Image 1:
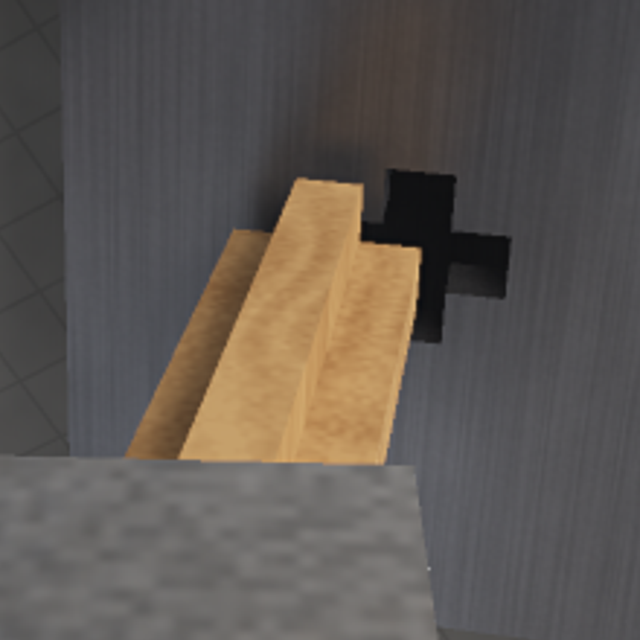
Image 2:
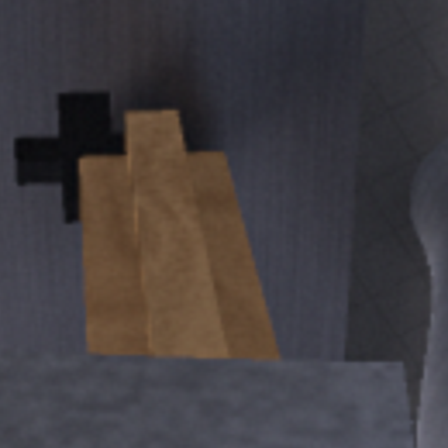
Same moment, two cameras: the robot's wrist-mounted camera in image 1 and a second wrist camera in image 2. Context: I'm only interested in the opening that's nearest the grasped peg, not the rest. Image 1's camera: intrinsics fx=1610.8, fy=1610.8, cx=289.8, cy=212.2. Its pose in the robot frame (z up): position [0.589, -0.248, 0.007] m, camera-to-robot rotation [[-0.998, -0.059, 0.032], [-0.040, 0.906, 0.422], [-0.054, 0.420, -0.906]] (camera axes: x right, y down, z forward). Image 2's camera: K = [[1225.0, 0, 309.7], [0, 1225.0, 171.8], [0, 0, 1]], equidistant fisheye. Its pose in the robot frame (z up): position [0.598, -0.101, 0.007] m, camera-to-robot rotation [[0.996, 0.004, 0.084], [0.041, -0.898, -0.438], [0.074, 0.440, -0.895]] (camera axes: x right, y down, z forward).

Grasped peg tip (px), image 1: [326, 265]
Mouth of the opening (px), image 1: [413, 258]
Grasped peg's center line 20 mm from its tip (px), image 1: [295, 356]
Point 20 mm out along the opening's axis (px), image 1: [394, 351]
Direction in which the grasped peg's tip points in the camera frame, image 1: [0.16, -0.39, 0.91]
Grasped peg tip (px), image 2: [152, 174]
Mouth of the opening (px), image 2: [86, 158]
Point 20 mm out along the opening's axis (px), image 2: [89, 228]
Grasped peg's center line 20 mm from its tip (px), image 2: [163, 250]
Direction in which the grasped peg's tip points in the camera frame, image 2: [-0.18, -0.46, 0.87]
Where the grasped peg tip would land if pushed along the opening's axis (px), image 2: [149, 159]
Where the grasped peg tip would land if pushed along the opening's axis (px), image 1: [332, 245]
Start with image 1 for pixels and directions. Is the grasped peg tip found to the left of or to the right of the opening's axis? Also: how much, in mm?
9 mm left
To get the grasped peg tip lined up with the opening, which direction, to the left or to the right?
Right
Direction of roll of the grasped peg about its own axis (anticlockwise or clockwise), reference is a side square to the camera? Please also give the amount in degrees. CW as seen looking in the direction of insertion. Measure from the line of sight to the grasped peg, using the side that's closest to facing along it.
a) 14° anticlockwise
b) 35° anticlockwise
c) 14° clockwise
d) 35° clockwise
a
